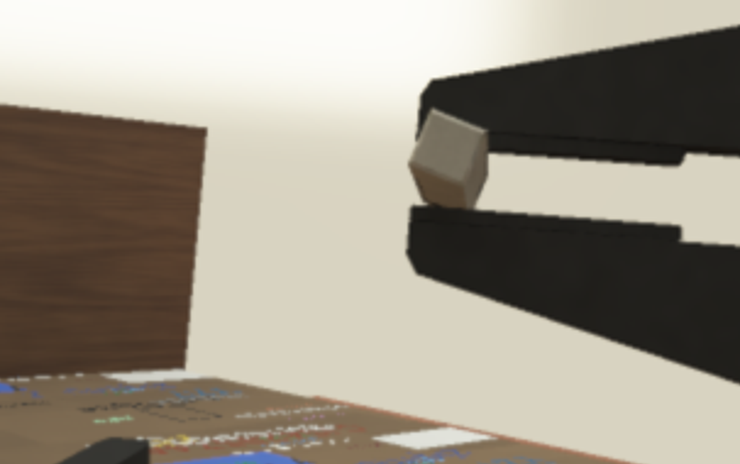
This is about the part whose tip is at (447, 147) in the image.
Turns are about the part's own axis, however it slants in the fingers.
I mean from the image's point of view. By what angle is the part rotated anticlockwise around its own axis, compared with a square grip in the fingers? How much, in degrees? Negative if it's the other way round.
-18

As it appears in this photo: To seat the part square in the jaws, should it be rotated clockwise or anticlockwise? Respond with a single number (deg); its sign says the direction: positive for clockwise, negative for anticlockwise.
-18
